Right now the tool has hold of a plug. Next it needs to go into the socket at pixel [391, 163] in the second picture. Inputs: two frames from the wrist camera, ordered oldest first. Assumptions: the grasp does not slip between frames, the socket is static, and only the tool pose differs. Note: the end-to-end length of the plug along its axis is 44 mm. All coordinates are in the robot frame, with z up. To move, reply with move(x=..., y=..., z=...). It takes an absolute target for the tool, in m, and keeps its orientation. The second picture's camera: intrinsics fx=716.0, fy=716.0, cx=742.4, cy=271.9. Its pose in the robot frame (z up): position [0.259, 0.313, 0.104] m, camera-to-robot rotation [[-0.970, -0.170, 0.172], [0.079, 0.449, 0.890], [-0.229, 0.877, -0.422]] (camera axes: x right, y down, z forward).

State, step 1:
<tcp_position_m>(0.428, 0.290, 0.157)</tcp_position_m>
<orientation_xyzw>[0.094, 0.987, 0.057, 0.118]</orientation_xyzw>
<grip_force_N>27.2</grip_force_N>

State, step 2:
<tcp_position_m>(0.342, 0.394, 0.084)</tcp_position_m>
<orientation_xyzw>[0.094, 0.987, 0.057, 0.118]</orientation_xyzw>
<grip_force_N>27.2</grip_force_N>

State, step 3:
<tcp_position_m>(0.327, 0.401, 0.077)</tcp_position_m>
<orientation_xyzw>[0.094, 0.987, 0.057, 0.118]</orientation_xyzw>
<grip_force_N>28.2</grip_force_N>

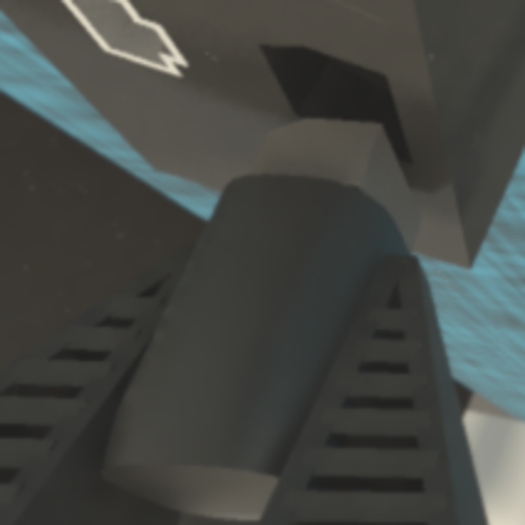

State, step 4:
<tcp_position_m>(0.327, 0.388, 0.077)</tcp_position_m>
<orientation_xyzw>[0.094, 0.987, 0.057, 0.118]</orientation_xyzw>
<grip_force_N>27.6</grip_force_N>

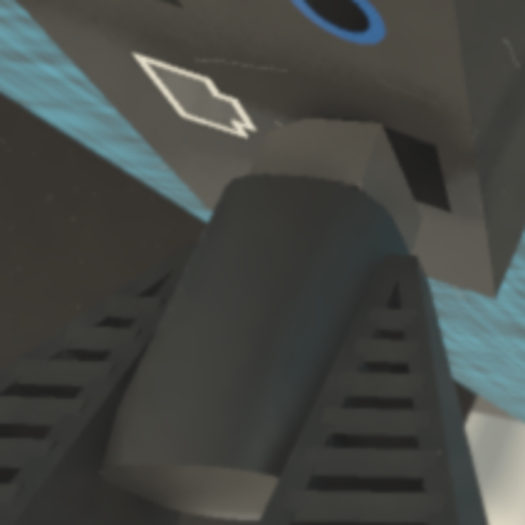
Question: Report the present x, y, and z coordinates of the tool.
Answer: (0.327, 0.388, 0.077)

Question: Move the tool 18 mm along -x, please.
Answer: move(x=0.309, y=0.388, z=0.077)
